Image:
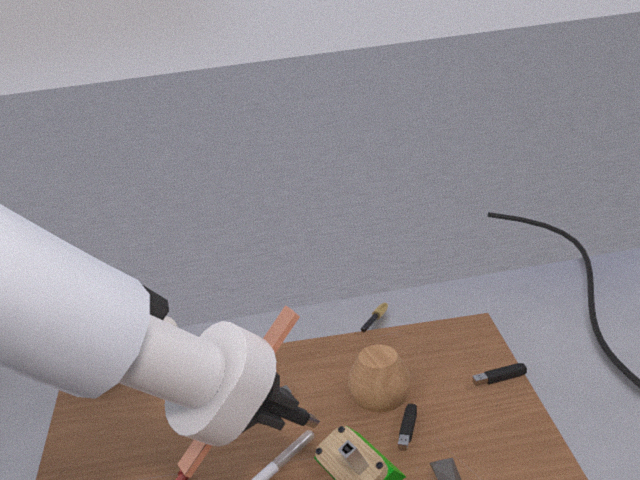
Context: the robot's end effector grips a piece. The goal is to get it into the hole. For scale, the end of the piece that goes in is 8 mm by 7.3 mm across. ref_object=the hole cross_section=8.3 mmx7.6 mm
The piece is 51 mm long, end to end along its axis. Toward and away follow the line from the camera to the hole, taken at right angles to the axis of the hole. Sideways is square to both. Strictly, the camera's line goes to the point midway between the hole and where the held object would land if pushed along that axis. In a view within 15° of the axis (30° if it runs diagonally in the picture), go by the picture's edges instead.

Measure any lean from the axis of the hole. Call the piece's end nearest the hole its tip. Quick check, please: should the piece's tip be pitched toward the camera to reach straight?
Yes

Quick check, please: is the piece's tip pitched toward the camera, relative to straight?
No

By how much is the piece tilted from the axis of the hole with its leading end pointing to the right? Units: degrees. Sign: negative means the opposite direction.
20

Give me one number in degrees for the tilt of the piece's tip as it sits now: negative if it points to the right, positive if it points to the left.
-20°

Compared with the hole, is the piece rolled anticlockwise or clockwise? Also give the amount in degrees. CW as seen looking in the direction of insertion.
Can't tell exactly from this view: somewhere between 14° clockwise and 14° anticlockwise. I'd look again from closer, or from another side.

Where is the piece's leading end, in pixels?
(314,422)

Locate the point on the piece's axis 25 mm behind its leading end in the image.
(292,413)

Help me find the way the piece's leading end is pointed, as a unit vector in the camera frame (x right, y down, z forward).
[0.63, 0.42, 0.66]

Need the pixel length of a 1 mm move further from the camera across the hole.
1.0

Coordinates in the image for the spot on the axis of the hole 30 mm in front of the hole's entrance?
(331,428)

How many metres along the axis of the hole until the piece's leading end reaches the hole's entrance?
0.048 m

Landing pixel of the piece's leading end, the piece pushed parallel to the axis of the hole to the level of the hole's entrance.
(340,455)

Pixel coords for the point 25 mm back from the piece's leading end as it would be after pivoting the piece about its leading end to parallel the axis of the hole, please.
(300,403)
